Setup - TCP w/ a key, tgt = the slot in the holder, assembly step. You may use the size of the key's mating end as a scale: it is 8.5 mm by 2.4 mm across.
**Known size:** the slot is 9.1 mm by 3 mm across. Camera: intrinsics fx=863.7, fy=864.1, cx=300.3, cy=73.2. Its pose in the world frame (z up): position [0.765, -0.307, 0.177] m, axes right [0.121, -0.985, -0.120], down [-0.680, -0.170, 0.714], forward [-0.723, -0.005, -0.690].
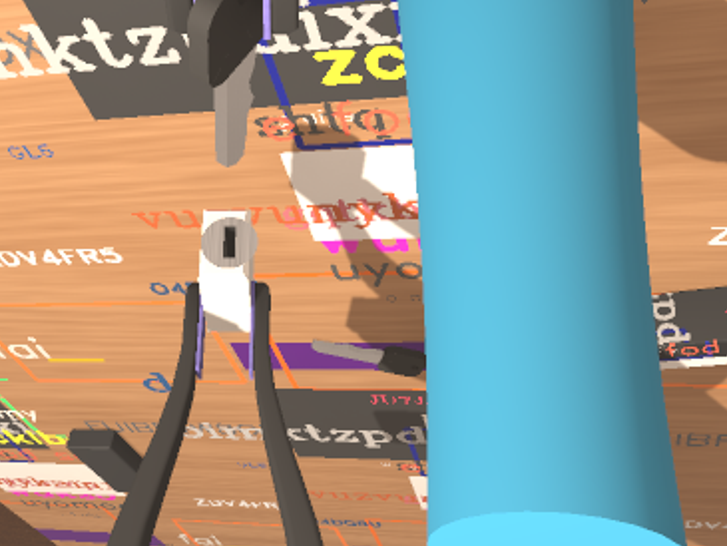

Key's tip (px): (234, 156)
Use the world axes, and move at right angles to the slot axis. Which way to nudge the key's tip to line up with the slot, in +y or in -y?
+y
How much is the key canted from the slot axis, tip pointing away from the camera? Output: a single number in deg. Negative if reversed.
3
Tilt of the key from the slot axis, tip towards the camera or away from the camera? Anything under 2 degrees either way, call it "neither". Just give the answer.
Away
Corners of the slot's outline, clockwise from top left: (224, 226), (236, 226), (234, 258), (222, 258)
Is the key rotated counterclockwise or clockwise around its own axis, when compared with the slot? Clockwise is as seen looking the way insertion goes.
Clockwise
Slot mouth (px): (229, 242)
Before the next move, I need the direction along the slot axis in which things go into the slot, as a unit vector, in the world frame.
[-0.99, -0.10, -0.07]
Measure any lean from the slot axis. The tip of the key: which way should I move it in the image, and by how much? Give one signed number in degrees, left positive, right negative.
-3°
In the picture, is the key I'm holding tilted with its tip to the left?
Yes
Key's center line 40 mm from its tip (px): (236, 13)
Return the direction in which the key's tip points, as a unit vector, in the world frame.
[-0.99, -0.04, -0.11]
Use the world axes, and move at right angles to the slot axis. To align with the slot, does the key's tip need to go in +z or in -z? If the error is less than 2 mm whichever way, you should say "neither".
-z
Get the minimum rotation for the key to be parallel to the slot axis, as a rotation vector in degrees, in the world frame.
[0, 2, 3]
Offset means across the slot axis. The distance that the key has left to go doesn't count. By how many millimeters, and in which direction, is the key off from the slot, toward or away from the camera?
17.9 mm toward the camera
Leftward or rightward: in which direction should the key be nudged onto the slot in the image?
Leftward
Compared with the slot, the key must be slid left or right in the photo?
Left
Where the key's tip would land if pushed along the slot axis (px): (247, 306)
